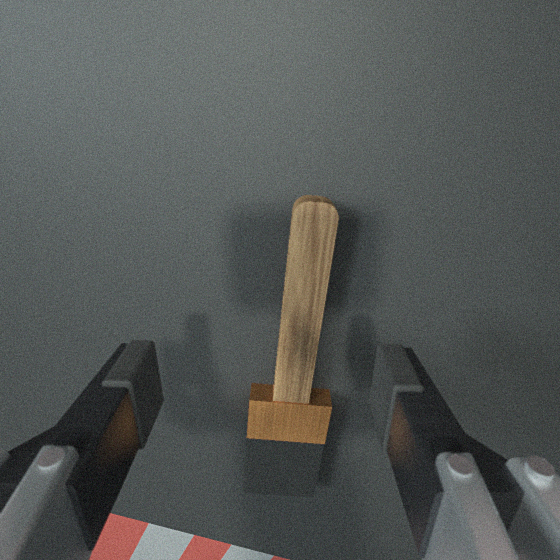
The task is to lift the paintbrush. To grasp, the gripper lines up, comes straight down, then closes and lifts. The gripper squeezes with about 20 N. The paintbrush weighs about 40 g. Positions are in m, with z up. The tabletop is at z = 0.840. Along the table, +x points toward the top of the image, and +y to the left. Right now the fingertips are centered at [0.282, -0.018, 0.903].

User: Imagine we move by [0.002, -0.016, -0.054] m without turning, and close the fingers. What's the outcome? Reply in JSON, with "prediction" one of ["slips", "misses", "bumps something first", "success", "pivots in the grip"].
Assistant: {"prediction": "success"}
